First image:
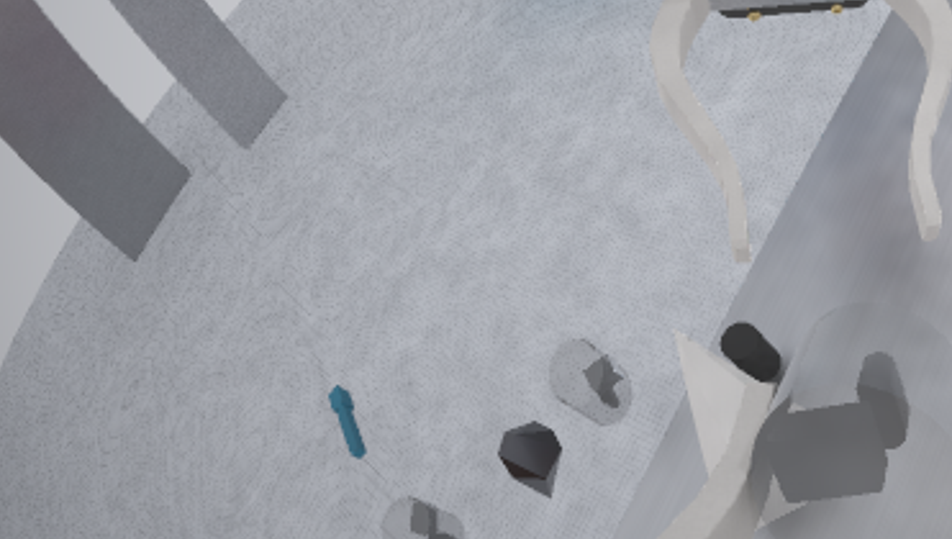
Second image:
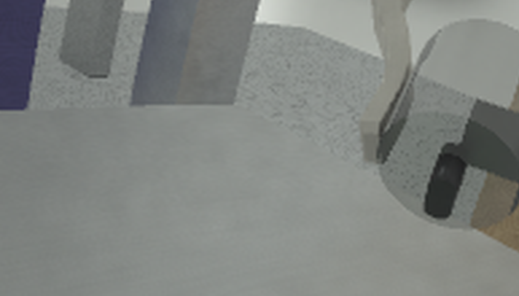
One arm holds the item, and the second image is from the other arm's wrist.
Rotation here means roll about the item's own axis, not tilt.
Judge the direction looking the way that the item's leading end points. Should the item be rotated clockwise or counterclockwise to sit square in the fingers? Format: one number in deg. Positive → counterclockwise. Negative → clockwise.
-14
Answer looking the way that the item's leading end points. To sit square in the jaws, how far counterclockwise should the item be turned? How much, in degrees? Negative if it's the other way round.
-14
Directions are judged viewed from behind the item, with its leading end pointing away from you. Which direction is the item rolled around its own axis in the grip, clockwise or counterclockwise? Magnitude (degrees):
Counterclockwise, 14°
